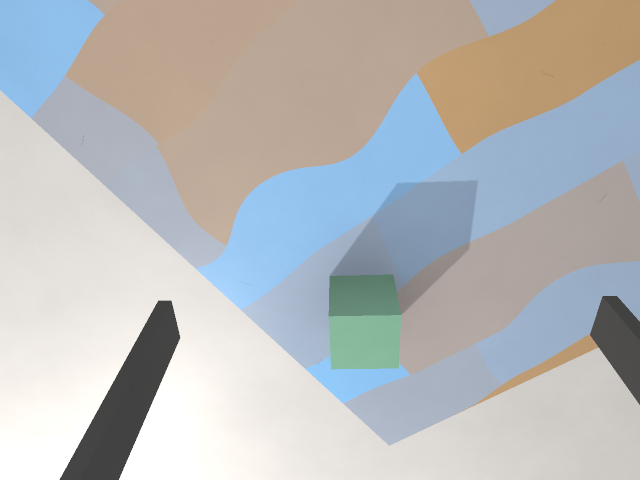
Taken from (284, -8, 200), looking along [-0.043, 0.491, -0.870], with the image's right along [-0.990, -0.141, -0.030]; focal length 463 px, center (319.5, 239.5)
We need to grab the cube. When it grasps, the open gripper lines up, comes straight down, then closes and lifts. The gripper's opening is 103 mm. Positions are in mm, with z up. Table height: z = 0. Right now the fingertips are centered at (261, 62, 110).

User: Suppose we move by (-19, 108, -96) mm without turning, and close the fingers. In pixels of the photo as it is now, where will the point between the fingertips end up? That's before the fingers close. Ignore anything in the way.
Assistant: (360, 363)

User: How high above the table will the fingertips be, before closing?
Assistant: 14 mm

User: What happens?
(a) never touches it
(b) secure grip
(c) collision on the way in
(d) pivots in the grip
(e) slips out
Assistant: a

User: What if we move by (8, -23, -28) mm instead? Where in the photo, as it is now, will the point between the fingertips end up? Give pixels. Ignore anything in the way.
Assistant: (360, 181)

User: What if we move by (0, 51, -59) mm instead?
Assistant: (343, 322)
